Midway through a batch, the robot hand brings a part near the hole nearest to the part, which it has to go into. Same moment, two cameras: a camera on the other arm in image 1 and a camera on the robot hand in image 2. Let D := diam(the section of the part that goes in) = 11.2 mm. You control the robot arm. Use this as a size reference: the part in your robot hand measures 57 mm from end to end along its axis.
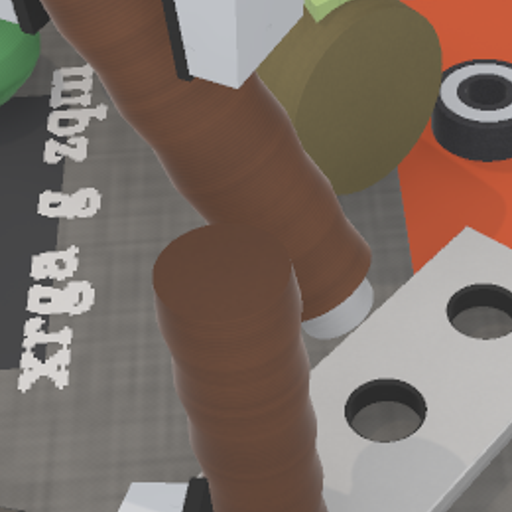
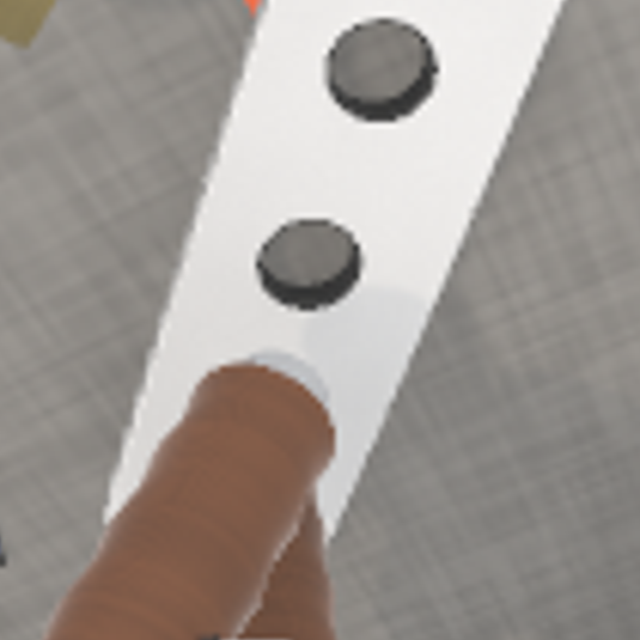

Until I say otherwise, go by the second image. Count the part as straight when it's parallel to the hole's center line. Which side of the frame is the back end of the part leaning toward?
Left
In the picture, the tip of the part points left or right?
right
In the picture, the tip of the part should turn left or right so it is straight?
left
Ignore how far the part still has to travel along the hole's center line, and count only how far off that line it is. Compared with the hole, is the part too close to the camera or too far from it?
Too far
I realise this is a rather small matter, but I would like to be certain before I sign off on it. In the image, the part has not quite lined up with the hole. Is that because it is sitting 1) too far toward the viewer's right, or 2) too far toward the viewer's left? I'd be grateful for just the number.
2
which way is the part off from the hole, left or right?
left
